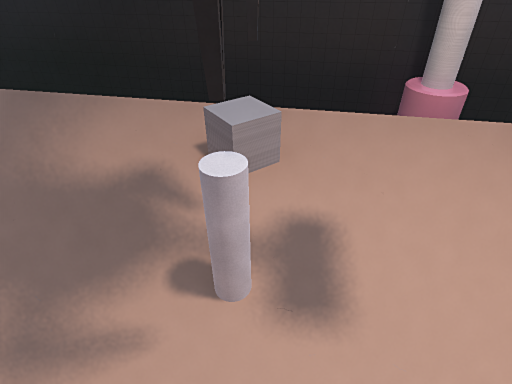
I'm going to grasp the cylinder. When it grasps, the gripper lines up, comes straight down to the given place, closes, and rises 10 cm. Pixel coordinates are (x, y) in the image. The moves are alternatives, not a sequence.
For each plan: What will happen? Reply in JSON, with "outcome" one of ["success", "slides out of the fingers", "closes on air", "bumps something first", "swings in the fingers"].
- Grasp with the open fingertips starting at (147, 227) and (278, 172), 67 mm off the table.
{"outcome": "slides out of the fingers"}
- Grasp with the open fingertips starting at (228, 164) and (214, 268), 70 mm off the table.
{"outcome": "success"}
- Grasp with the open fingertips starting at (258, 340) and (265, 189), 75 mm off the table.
{"outcome": "closes on air"}
